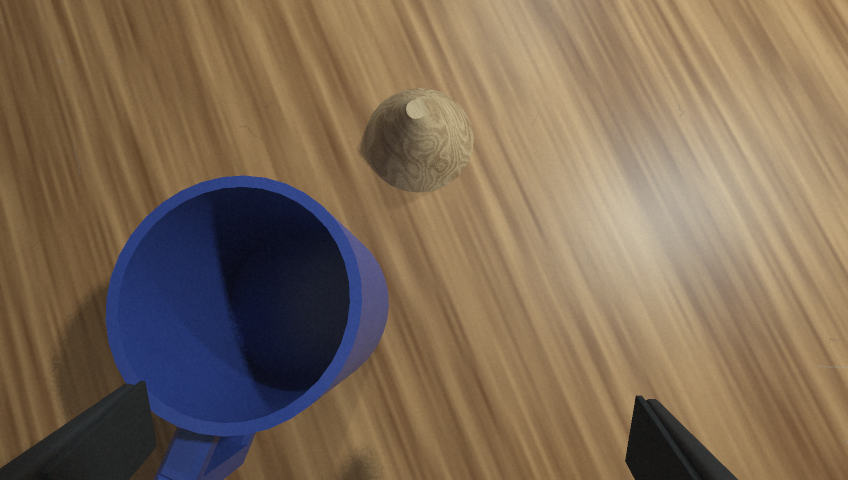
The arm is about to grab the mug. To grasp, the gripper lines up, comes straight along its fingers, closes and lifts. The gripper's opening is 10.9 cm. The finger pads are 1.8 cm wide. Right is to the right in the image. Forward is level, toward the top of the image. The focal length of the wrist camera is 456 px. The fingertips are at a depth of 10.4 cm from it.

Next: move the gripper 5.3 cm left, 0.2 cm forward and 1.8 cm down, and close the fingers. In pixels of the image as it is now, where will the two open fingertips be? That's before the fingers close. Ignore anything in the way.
[2, 391] and [399, 403]

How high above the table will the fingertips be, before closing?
8.2 cm

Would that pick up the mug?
No

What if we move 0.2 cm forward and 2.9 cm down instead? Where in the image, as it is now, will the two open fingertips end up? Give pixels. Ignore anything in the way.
[213, 384] and [586, 395]

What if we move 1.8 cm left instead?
[75, 413] and [548, 427]

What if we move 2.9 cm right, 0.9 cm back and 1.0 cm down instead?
[287, 443] and [734, 458]

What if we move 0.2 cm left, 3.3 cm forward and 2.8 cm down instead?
[212, 278] and [574, 286]

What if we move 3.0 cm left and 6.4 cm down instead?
[178, 374] and [471, 382]

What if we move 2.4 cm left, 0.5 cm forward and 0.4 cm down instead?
[63, 389] and [517, 403]
